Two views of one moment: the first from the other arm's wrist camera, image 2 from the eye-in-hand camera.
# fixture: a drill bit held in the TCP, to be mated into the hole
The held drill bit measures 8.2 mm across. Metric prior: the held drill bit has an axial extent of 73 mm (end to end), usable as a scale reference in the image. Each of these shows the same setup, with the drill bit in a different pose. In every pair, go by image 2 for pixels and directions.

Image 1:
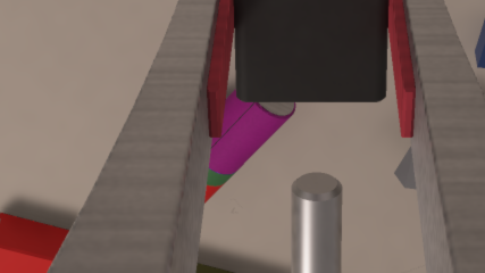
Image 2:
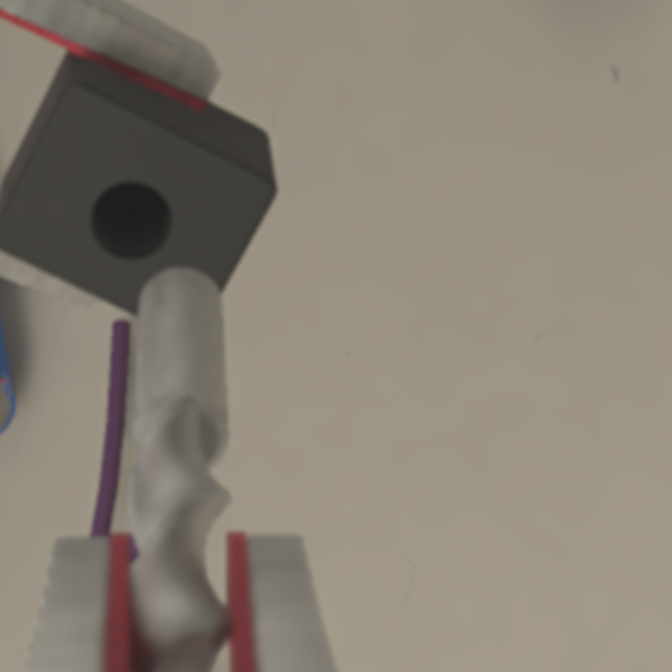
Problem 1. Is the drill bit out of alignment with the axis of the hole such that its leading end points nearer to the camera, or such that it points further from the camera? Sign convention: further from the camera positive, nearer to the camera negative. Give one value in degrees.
0

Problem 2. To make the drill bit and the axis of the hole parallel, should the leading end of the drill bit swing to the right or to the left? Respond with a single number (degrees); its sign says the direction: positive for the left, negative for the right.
0

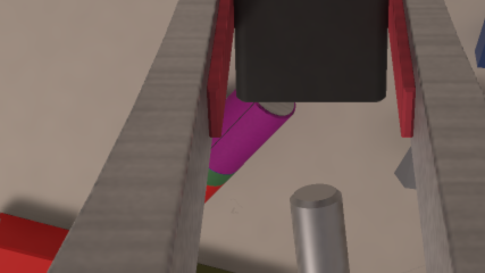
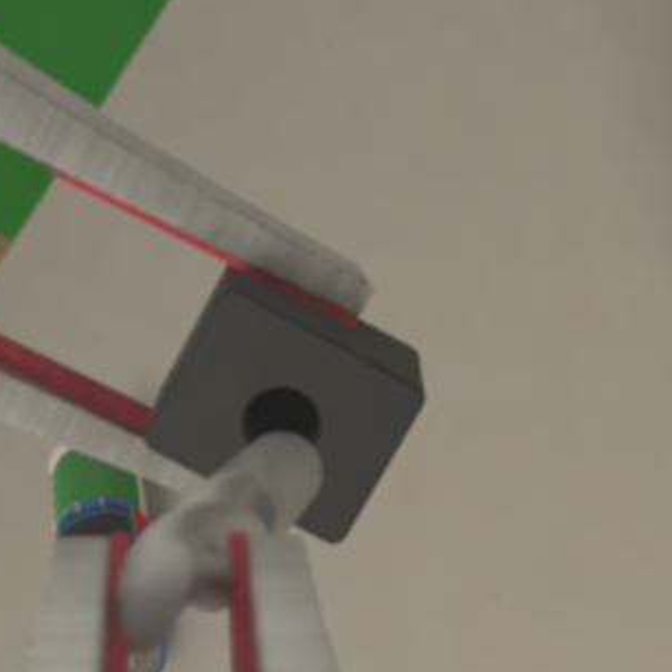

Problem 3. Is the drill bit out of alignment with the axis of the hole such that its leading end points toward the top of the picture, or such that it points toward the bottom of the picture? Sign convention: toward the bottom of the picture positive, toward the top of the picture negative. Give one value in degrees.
9

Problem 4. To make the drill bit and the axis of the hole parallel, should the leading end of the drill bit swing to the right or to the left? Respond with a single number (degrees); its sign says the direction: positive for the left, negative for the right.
5
